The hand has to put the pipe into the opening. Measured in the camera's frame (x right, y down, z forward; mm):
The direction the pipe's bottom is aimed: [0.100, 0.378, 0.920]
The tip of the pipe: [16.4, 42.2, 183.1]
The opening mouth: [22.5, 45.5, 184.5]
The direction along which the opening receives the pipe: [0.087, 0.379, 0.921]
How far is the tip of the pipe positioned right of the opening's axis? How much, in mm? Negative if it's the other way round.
-6
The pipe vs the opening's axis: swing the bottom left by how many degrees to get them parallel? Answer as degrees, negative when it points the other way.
1
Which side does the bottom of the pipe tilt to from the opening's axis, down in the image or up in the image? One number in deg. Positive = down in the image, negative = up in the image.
0
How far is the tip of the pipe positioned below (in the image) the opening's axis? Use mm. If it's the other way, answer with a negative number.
-2
